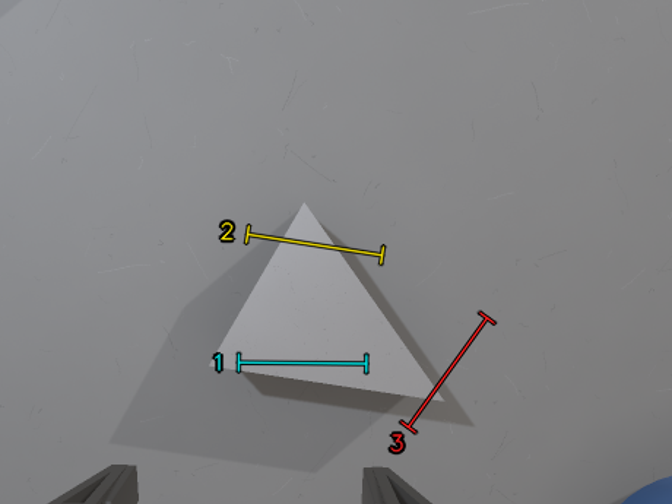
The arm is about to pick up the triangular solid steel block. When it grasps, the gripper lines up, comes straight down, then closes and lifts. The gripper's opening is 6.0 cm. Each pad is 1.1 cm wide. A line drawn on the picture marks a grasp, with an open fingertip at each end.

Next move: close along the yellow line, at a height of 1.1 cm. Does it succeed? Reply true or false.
false
